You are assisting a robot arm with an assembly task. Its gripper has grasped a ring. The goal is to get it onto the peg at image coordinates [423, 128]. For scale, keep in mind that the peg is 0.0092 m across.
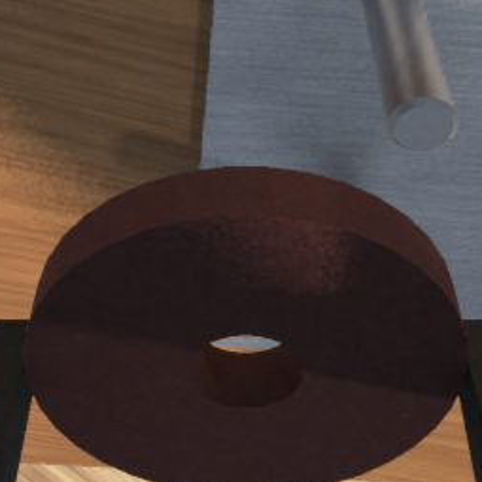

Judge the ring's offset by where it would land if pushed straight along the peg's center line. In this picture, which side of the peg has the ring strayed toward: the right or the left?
It has strayed toward the left.
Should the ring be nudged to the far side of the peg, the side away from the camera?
Yes
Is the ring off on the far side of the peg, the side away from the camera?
No
